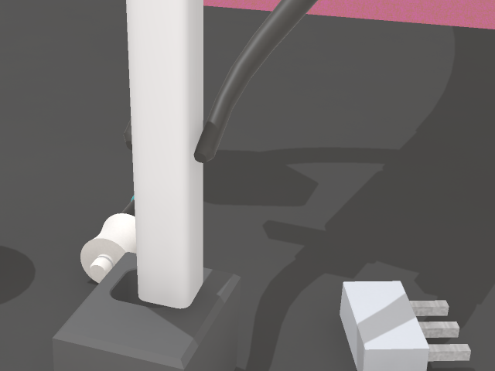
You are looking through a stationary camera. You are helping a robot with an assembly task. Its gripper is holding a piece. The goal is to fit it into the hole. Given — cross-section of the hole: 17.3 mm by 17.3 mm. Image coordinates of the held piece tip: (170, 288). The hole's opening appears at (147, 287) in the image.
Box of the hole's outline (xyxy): [105, 266, 186, 309]
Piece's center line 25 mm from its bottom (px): (169, 212)
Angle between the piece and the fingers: 65 degrees
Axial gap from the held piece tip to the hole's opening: 1.9 mm
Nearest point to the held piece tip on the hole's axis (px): (147, 281)
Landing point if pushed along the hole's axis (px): (170, 294)
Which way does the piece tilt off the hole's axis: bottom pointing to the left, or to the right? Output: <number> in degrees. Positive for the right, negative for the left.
2
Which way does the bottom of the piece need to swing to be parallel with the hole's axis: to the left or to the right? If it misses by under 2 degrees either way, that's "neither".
neither
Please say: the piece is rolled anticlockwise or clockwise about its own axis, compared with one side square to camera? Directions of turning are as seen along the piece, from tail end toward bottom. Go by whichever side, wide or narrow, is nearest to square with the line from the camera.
Clockwise
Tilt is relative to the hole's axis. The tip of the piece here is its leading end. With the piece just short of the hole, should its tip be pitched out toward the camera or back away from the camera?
Out toward the camera
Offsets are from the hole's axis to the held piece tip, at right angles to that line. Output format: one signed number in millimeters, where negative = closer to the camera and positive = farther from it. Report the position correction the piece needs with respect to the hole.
3.7
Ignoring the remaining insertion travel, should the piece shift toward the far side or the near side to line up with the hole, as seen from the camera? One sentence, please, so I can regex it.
It should shift toward the far side.
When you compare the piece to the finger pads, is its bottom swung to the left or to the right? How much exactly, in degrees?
0 degrees
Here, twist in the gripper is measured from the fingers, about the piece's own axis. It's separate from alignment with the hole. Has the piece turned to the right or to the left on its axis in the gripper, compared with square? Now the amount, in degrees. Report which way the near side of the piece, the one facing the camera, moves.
1 degree right
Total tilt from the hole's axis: 5 degrees
